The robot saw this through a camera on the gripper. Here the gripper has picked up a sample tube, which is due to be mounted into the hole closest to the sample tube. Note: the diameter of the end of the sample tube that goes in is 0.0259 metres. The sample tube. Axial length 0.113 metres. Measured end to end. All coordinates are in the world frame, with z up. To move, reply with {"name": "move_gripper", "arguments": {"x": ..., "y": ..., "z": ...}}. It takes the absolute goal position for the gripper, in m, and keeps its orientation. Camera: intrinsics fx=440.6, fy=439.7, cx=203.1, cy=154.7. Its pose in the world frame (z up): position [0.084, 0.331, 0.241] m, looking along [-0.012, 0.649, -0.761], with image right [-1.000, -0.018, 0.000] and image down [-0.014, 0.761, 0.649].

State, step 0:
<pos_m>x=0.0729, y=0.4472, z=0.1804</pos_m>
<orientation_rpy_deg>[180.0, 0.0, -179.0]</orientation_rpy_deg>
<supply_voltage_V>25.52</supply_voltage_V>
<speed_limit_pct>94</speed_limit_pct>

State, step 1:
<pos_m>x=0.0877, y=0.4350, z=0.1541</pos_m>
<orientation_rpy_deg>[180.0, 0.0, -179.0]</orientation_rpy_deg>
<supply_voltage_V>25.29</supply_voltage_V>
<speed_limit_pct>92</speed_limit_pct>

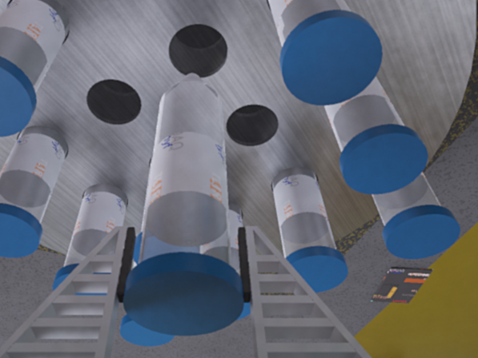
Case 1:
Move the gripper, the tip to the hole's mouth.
{"name": "move_gripper", "arguments": {"x": 0.0852, "y": 0.4277, "z": 0.1418}}
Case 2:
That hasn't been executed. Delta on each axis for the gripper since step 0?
x=0.0148, y=-0.0122, z=-0.0263
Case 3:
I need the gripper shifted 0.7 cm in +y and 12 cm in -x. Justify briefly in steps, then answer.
Now at x=0.0877, y=0.4350, z=0.1541
Move by x=-0.1200, y=0.0070, z=0.0000
x: 0.0877 - 0.1200 = -0.0323
y: 0.4350 + 0.0070 = 0.4420
z: 0.1541 + 0.0000 = 0.1541
Answer: {"name": "move_gripper", "arguments": {"x": -0.0323, "y": 0.4420, "z": 0.1541}}
